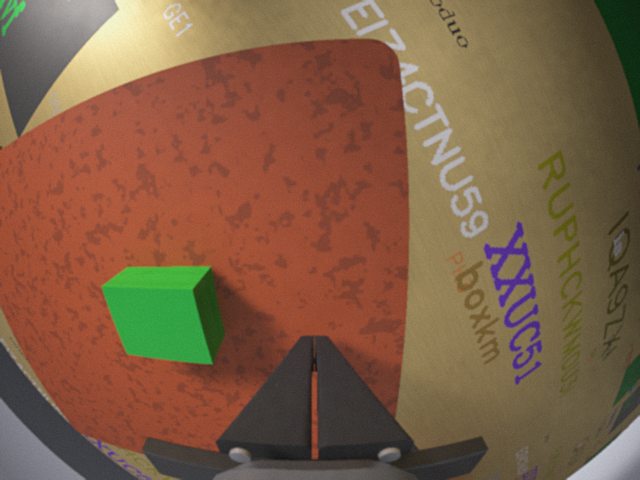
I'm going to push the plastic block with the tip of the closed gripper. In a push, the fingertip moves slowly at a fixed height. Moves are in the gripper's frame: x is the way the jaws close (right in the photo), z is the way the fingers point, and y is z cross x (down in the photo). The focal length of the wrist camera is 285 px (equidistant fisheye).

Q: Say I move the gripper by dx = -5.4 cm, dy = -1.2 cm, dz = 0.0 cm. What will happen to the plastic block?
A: It slides along with almost no turn.

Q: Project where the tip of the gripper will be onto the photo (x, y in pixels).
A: (194, 312)

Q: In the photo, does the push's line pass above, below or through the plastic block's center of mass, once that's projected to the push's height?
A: Through it
